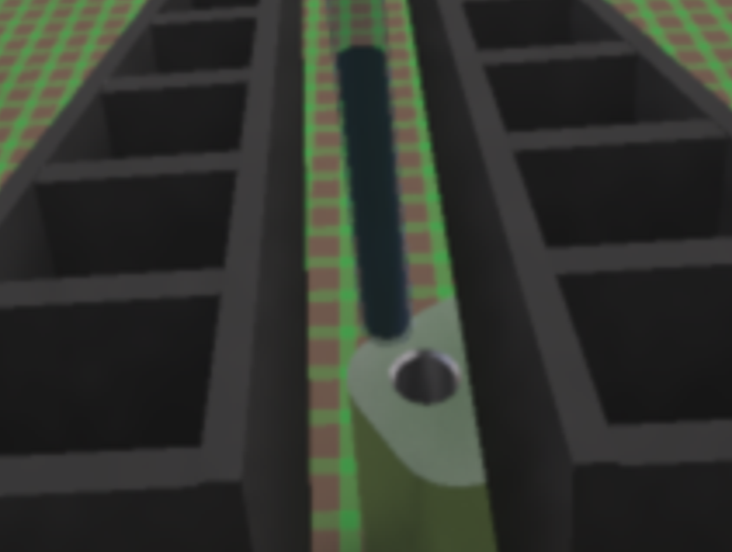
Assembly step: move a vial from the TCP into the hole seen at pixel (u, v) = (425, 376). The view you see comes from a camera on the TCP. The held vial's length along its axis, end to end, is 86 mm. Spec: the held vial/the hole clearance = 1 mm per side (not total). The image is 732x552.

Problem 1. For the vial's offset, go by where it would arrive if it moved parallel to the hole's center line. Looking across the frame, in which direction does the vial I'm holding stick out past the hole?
To the left.
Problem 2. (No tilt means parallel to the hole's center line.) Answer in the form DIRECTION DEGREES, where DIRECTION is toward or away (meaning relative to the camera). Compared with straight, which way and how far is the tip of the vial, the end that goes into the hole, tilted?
toward 7
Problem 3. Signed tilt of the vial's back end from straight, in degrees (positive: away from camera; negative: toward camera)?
+7°
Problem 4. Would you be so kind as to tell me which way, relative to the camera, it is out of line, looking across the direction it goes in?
Toward the camera
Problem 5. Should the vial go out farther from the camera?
Yes
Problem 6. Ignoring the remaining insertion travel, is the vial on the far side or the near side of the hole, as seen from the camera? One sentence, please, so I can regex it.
It is on the near side.
